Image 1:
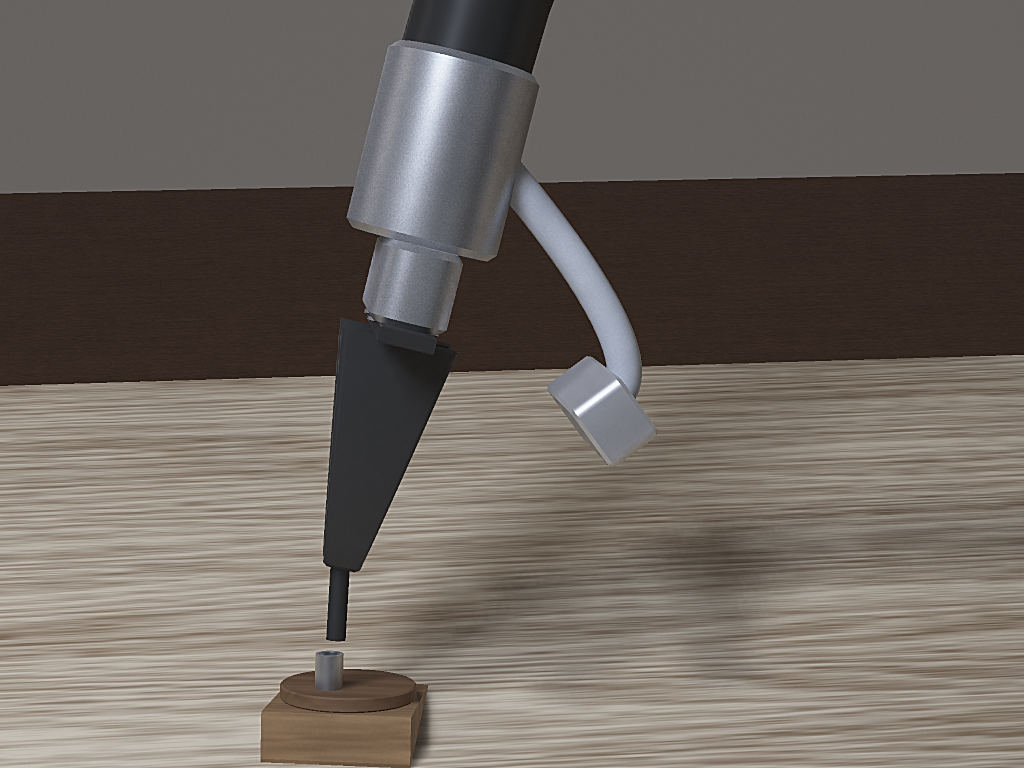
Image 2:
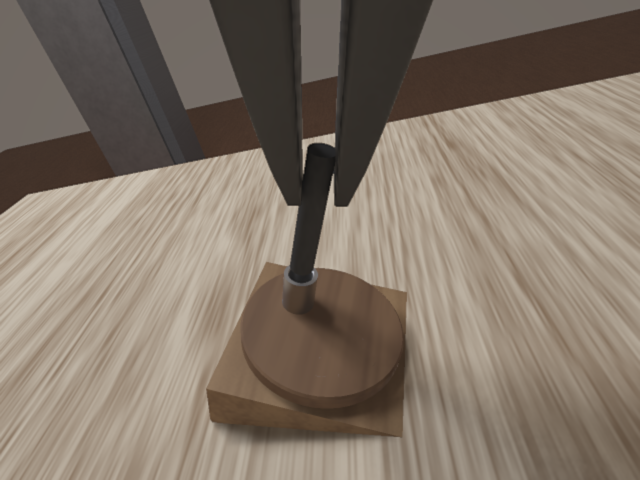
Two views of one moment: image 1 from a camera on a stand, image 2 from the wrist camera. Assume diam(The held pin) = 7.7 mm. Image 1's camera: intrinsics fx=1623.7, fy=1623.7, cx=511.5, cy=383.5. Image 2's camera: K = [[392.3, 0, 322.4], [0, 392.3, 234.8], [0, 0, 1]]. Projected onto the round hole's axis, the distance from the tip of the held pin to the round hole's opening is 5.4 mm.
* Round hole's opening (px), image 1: (329, 653)
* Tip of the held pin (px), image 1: (335, 639)
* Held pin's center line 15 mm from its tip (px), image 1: (338, 601)
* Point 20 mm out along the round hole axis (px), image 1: (330, 603)
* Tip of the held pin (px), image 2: (301, 266)
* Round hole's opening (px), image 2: (301, 273)
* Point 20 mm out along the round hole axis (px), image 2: (306, 225)
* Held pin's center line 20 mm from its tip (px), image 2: (310, 216)
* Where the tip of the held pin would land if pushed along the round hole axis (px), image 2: (300, 278)
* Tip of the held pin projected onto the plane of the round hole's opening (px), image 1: (335, 653)

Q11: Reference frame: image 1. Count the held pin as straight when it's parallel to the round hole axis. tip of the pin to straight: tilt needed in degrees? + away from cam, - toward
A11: +3°

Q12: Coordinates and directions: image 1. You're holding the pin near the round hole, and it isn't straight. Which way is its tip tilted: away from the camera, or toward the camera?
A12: toward

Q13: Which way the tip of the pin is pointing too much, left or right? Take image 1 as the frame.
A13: It points too much to the left.

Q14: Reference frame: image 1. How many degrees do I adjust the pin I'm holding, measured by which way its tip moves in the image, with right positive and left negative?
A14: 2°
